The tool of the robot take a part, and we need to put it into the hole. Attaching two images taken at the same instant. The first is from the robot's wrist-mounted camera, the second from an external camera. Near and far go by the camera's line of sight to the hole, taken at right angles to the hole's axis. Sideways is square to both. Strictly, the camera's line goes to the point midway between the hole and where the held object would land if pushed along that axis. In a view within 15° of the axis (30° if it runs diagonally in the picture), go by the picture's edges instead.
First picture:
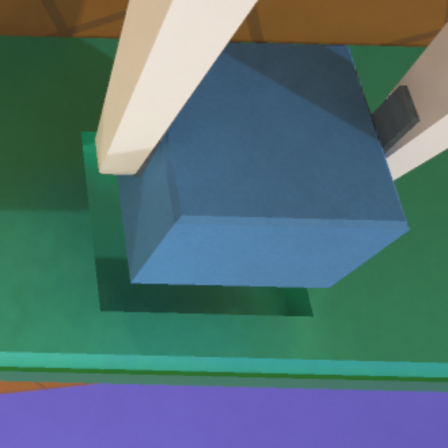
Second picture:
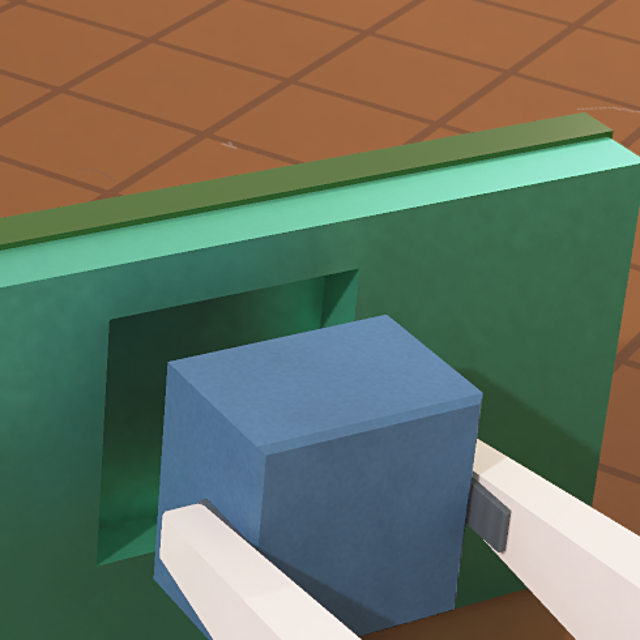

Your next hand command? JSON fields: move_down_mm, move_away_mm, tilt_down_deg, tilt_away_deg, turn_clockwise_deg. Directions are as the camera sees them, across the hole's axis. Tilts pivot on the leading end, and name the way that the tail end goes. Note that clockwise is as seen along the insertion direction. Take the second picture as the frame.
{"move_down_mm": 1.1, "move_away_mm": 1.1, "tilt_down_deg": 0, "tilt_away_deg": 0, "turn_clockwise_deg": 0}

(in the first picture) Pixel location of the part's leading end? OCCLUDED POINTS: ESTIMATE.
(210, 200)

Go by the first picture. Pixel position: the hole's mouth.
(190, 218)

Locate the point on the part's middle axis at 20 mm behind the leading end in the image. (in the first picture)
(259, 138)

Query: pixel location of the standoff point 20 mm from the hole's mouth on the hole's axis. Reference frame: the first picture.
(232, 163)

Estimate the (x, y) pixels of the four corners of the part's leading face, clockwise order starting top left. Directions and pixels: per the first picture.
(113, 125), (278, 129), (319, 284), (133, 280)

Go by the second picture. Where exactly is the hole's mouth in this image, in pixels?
(227, 417)

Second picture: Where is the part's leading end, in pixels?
(266, 443)

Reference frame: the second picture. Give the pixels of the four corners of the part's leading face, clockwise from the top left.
(170, 363), (376, 318), (355, 516), (156, 568)

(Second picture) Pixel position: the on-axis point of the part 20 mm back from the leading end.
(347, 520)

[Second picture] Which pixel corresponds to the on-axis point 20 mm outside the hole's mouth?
(304, 491)

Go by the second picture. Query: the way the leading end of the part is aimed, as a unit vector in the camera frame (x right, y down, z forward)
[-0.48, -0.43, 0.76]

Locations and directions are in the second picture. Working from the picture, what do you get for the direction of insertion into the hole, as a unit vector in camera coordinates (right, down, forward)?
[-0.48, -0.43, 0.76]

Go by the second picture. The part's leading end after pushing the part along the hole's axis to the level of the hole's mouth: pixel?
(229, 407)

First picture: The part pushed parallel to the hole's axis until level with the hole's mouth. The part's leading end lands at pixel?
(190, 225)
